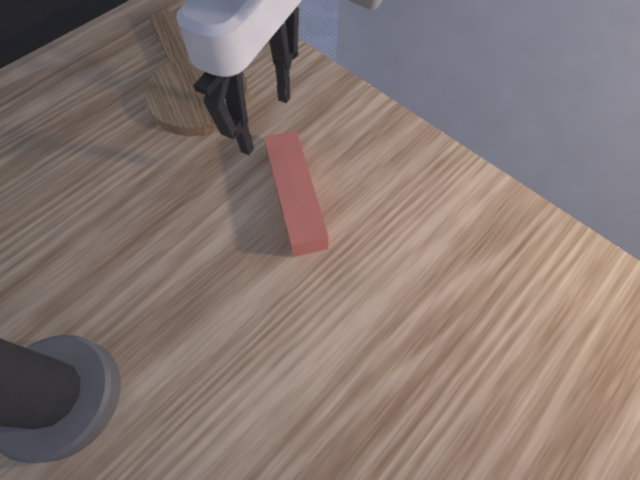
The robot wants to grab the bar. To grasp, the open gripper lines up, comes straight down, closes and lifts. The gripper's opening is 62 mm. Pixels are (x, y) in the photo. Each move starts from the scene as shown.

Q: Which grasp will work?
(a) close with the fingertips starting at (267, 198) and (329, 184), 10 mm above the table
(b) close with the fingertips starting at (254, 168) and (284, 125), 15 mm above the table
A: (a)

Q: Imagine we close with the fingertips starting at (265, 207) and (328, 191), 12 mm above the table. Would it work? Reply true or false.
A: true

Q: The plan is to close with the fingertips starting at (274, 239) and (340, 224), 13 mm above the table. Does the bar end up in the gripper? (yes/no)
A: yes

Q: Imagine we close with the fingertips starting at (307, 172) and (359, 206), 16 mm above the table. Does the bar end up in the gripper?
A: No.

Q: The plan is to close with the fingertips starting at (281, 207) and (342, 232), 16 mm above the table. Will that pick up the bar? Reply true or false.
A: false

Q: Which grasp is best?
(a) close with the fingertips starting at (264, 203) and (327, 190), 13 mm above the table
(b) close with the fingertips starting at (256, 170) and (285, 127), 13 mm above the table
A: (a)
